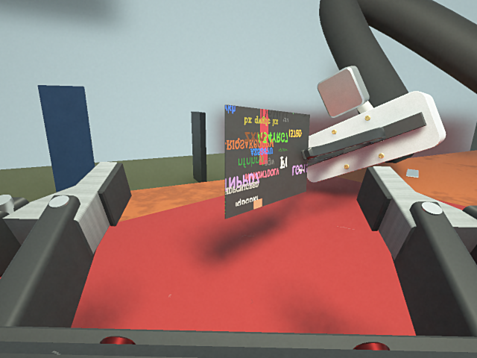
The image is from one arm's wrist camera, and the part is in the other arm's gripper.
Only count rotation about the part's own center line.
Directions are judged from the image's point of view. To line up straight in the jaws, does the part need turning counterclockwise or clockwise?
Counterclockwise
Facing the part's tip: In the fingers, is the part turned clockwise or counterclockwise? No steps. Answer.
Clockwise
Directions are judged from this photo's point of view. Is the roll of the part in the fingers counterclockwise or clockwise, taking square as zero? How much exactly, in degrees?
22° clockwise
